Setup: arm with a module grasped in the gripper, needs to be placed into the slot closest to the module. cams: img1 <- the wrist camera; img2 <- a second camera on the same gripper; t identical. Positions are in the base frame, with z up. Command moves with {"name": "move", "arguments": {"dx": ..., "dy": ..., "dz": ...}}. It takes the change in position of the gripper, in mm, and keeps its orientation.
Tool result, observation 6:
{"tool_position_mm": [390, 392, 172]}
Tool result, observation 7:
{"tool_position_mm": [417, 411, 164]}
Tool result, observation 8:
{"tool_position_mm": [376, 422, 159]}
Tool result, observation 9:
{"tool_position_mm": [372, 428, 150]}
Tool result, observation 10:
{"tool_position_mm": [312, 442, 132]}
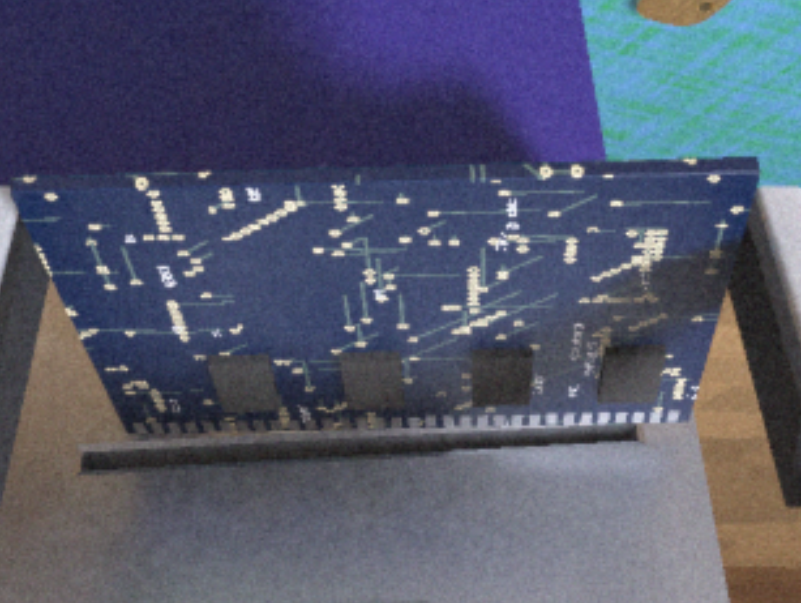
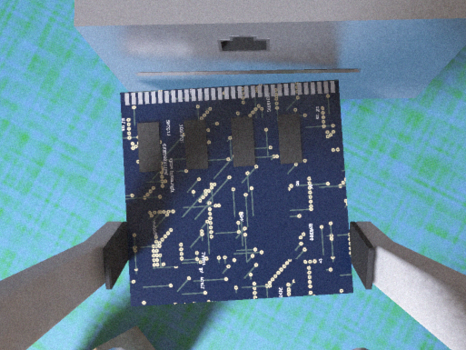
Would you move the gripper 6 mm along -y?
{"name": "move", "arguments": {"dx": 0, "dy": -6, "dz": 0}}
